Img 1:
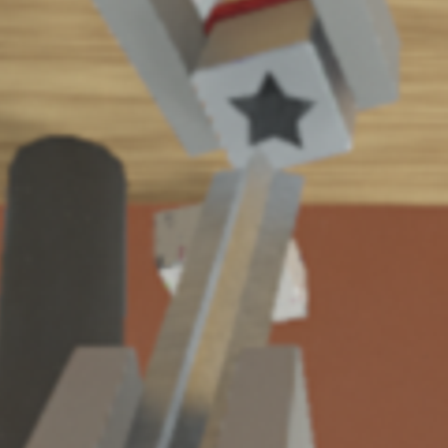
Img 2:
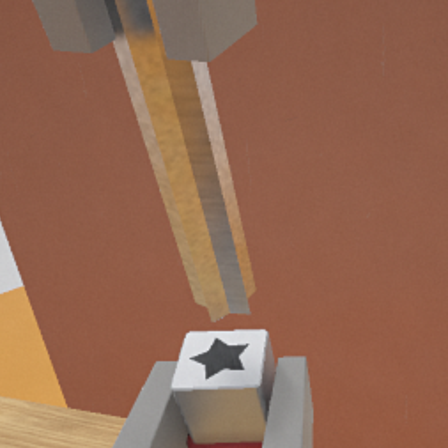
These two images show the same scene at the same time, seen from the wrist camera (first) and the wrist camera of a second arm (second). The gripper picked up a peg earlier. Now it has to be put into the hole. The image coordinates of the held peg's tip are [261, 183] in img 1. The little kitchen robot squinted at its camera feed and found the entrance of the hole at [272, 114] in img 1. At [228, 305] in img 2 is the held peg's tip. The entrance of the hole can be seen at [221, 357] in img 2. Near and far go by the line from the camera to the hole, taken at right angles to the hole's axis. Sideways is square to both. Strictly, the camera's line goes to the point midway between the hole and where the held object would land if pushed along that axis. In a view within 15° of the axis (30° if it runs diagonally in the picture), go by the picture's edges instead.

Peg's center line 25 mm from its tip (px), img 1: [236, 274]
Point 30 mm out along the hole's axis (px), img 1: [243, 213]
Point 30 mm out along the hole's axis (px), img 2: [186, 243]
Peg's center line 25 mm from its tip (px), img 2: [200, 202]
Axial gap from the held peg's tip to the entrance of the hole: 10 mm
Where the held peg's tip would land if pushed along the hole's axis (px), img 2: [237, 339]
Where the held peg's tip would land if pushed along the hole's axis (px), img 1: [270, 152]
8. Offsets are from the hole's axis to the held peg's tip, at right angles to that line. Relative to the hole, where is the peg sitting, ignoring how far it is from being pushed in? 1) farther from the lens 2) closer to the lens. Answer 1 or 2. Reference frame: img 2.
1
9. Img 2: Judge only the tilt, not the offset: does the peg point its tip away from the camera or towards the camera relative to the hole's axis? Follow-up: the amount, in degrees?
0°
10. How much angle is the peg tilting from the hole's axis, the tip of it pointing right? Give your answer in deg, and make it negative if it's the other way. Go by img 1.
0
